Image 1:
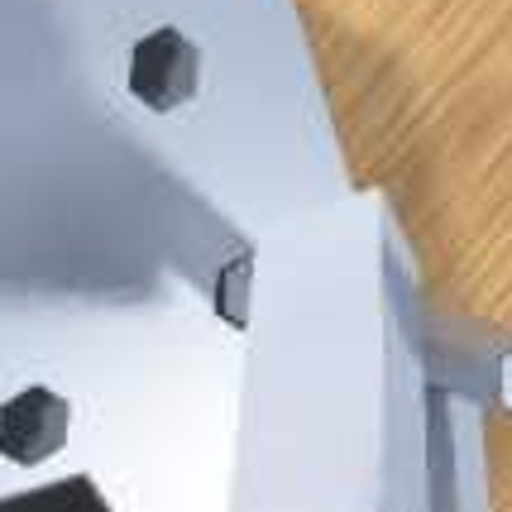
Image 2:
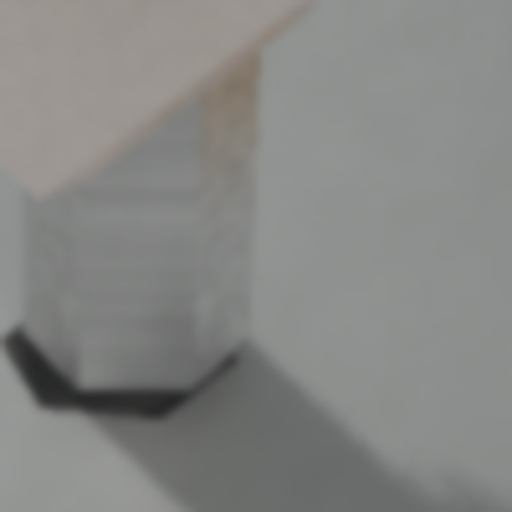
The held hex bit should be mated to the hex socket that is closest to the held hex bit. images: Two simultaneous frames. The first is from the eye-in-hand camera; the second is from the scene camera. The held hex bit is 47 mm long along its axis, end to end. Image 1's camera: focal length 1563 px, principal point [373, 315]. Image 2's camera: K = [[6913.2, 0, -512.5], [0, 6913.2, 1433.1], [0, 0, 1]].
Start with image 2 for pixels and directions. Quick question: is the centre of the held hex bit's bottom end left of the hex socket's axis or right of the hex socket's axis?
right
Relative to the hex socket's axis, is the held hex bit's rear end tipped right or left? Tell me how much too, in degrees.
1° right
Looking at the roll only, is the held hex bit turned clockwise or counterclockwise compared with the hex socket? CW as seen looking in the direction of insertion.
counterclockwise
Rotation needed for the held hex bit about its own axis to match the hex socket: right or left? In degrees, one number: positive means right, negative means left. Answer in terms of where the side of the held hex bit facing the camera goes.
-9
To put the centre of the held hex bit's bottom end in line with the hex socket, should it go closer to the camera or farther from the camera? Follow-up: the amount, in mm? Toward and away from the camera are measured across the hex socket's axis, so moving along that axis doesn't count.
0.1 mm closer
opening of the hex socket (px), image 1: [245, 292]
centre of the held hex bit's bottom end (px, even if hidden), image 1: [251, 287]
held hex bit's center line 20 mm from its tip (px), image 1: [354, 320]
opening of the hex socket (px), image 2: [118, 350]
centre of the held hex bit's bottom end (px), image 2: [136, 343]
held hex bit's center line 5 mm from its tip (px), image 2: [138, 240]
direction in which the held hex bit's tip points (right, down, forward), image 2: [0.05, 0.72, 0.70]
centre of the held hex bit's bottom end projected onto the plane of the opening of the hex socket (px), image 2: [136, 348]
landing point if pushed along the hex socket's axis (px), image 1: [249, 287]
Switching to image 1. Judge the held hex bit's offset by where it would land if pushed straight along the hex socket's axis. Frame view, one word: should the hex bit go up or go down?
down
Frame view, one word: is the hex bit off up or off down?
up
